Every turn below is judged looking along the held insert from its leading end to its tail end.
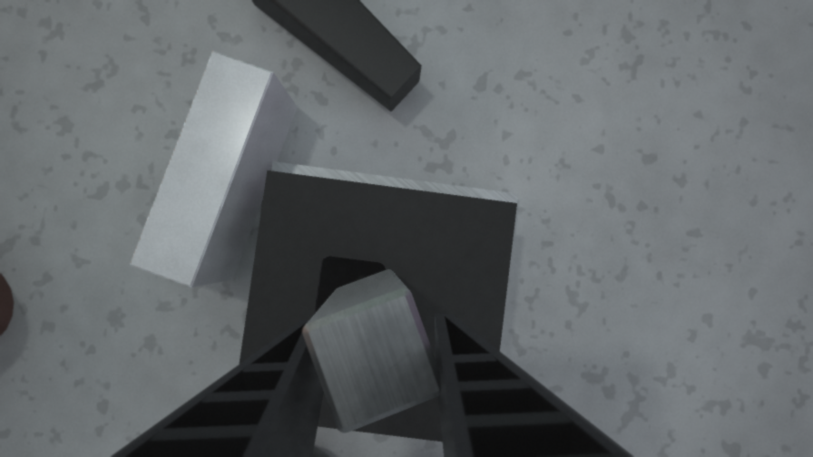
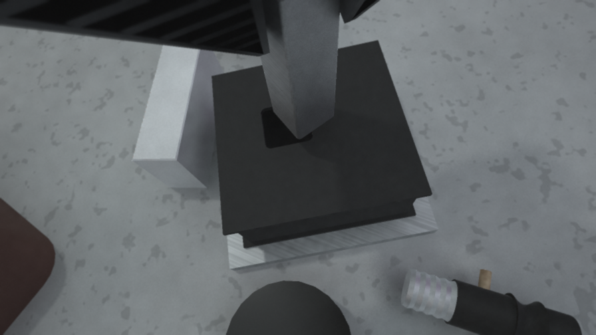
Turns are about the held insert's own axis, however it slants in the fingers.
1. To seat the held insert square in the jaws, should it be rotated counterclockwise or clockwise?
counterclockwise
